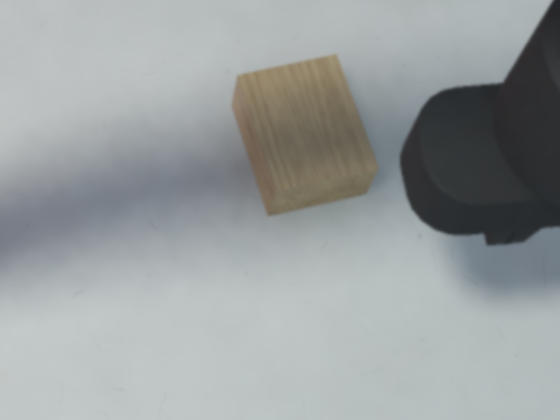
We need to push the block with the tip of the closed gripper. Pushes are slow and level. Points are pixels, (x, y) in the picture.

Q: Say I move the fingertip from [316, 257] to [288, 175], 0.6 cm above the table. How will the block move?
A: It slides, and turns clockwise by about 10° (seen from above).
